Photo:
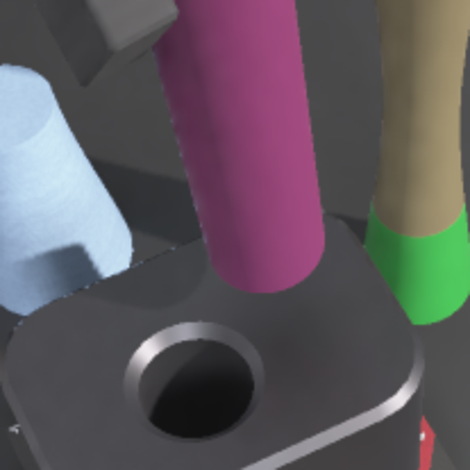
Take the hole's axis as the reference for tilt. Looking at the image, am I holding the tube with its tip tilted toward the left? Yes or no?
No

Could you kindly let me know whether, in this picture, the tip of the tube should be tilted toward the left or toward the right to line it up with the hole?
The tip should be tilted toward the left.

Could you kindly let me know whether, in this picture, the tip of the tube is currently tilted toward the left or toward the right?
The tip is tilted toward the right.

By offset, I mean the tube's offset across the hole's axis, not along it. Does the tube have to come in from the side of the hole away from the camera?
Yes

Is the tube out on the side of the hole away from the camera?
Yes

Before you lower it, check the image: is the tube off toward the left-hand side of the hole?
No

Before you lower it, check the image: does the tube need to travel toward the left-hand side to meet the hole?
Yes

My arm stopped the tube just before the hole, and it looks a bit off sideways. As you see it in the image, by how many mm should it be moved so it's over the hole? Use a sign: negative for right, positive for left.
+13 mm

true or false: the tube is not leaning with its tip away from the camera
false

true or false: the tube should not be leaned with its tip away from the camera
true

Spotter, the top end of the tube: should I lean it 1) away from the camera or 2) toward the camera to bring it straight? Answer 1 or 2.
1
